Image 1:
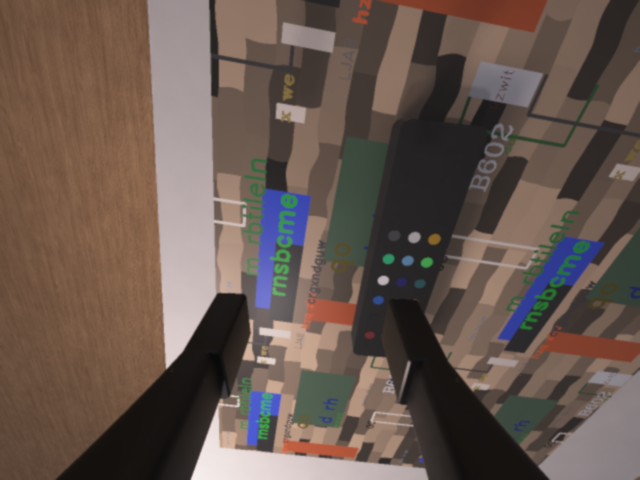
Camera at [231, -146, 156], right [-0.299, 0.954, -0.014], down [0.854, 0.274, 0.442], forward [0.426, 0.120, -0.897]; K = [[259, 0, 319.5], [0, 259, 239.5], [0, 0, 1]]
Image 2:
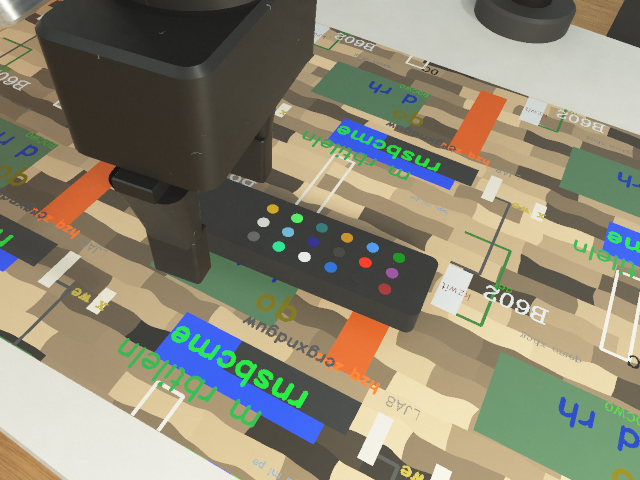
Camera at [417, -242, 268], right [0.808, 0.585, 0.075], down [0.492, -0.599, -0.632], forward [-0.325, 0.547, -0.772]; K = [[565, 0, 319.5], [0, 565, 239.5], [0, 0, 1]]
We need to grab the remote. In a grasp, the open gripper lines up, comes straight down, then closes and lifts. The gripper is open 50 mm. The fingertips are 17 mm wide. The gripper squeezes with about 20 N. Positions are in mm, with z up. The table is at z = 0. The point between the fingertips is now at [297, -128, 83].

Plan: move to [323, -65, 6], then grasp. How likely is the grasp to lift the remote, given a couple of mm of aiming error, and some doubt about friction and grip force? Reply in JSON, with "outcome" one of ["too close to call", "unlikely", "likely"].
{"outcome": "likely"}

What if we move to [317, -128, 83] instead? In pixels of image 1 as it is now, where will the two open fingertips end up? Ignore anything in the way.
[240, 351] and [364, 355]

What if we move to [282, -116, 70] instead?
[293, 272] and [420, 276]

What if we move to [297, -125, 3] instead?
[285, 229] and [362, 232]
